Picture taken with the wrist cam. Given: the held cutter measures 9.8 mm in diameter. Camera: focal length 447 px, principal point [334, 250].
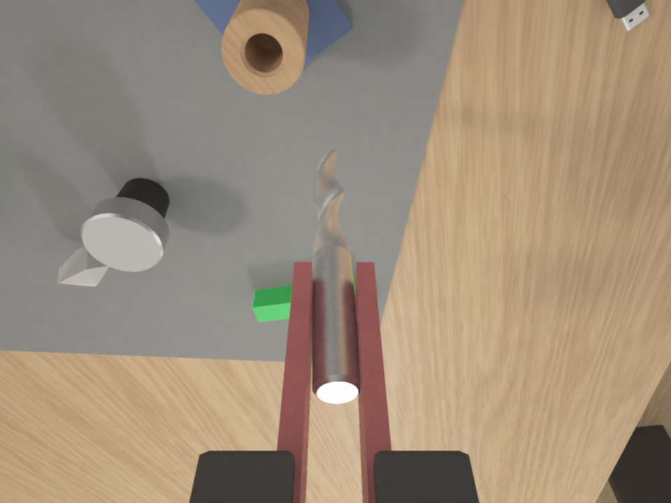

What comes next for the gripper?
Move the held cutter 23.5 mm left and 27.7 mm to the near side. Then guide it straight in.
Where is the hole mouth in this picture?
[263, 54]
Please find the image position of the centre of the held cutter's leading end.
[327, 160]
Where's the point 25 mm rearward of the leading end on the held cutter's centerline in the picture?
[329, 206]
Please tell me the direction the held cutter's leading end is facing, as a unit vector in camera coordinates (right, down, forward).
[-0.03, -0.68, 0.74]
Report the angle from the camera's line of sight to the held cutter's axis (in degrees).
31.2
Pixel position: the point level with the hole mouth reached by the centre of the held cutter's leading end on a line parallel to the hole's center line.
[327, 147]
